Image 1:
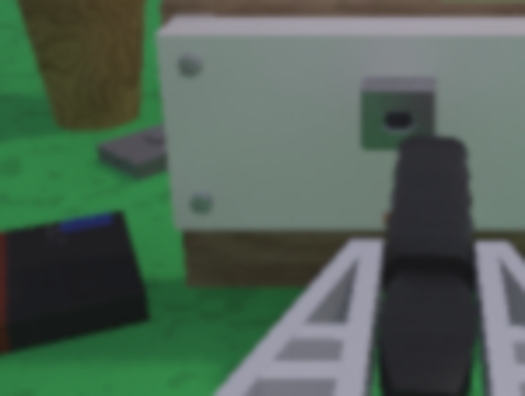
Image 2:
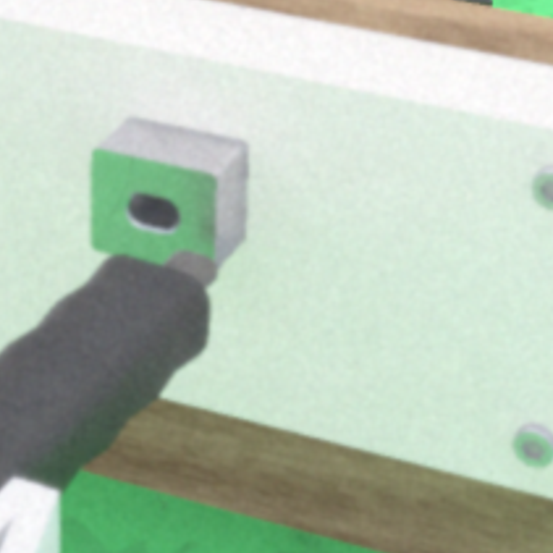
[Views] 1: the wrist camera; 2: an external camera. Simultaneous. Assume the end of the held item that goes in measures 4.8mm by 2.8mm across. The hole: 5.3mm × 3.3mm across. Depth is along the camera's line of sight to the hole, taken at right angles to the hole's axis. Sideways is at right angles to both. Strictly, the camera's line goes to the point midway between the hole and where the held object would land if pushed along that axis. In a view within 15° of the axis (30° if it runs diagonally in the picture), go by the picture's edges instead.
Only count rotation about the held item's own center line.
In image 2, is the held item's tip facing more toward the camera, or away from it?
Away
